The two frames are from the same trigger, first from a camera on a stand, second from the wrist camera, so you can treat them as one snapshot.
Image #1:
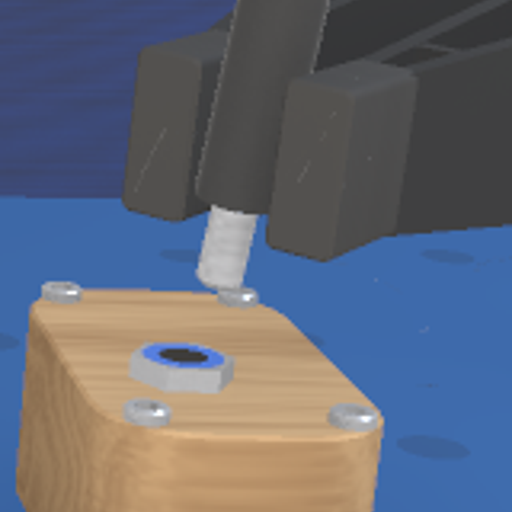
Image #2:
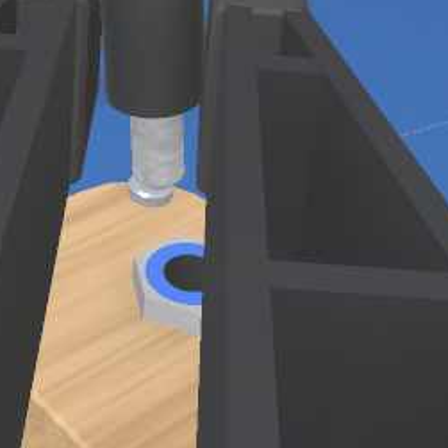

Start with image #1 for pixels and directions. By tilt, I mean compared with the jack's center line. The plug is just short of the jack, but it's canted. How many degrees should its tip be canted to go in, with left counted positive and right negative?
-6.4°
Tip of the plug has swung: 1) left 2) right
1
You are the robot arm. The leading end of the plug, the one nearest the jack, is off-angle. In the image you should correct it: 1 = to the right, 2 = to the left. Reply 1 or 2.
1
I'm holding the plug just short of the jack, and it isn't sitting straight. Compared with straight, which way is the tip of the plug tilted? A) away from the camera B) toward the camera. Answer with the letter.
A
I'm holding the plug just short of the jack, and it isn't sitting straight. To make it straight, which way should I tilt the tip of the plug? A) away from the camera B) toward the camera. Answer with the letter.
B
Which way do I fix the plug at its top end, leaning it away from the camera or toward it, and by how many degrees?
Away from the camera, 4.2°
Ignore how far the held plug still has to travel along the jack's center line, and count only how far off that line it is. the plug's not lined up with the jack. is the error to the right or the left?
to the right
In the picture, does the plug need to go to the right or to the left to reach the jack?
It needs to go to the left.
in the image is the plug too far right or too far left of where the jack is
too far right
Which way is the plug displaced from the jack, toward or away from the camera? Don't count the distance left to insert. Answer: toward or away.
toward
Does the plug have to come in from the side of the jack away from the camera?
No
